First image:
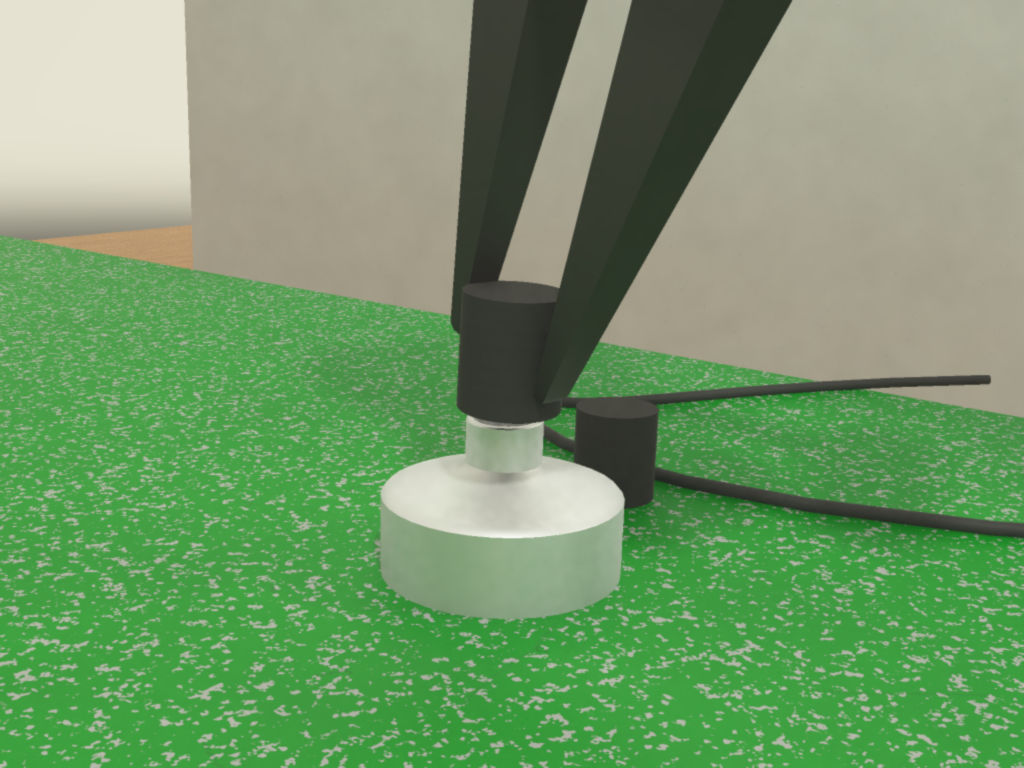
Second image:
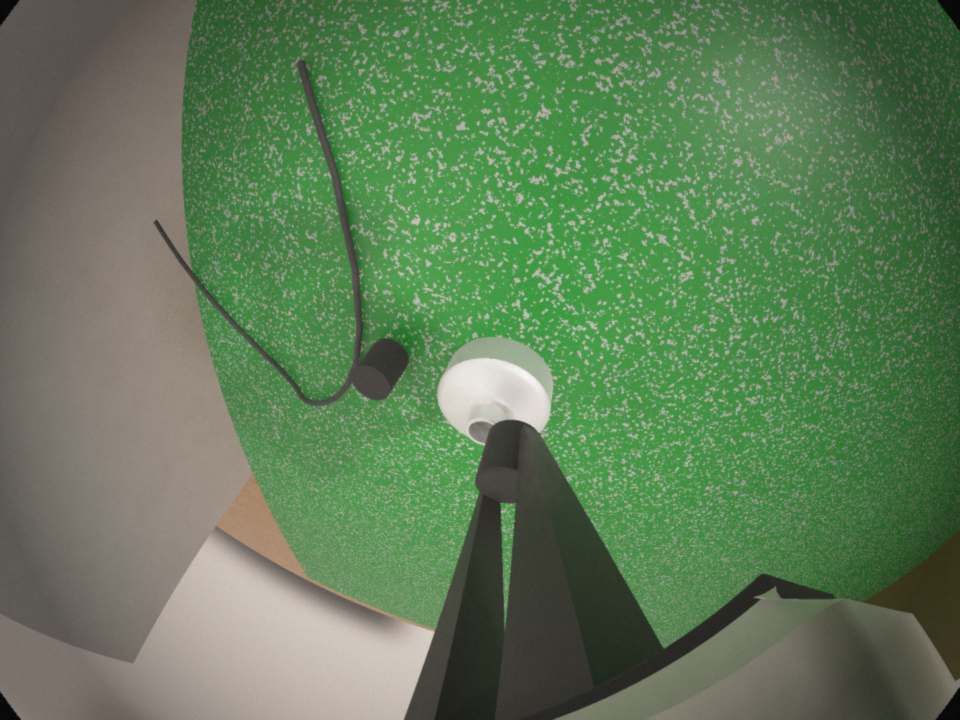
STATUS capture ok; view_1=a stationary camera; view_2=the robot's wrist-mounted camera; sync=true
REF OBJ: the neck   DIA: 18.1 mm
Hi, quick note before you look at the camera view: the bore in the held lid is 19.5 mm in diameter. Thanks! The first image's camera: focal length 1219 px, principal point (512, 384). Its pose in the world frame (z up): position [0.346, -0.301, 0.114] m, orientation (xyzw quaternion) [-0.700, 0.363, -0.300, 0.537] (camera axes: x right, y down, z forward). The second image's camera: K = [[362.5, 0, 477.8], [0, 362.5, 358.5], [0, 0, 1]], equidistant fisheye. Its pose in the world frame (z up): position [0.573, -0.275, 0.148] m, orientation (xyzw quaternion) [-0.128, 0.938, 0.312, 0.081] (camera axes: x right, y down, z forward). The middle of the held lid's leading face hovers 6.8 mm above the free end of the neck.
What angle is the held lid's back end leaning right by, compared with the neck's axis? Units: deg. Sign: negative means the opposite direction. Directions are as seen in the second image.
1
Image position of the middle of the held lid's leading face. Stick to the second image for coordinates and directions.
(514, 438)
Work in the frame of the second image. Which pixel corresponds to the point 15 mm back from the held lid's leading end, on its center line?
(508, 465)
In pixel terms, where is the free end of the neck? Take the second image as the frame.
(484, 432)
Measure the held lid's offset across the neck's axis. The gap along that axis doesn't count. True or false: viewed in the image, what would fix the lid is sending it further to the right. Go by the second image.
False
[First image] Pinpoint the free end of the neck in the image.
(505, 417)
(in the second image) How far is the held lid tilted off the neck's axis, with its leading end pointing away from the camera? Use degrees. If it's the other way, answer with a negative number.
2
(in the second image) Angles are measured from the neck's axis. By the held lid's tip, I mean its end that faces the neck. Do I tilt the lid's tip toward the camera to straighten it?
Yes.
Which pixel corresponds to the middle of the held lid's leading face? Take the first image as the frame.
(508, 407)
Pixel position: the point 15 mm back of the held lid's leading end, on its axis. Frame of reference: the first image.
(512, 341)
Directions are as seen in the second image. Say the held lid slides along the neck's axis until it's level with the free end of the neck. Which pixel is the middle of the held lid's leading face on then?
(516, 427)
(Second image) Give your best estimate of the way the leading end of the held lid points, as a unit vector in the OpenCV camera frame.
[0.21, -0.54, 0.82]
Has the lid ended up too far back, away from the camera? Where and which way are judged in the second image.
No
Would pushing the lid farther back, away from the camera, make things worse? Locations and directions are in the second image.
No
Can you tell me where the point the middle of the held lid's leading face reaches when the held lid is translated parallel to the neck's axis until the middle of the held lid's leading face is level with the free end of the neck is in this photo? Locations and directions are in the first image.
(507, 438)
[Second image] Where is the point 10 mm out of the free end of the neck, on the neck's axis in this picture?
(479, 448)
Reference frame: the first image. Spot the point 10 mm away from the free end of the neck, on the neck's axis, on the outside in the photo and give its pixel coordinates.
(506, 376)
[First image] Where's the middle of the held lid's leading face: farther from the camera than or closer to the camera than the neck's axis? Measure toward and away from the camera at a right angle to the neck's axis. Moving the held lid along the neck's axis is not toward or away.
closer
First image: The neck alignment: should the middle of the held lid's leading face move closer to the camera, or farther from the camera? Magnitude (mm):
16.2 mm farther
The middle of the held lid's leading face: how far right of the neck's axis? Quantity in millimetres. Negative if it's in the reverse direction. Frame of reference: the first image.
0.8
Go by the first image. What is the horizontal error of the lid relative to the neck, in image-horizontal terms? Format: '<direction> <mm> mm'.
right 0.8 mm
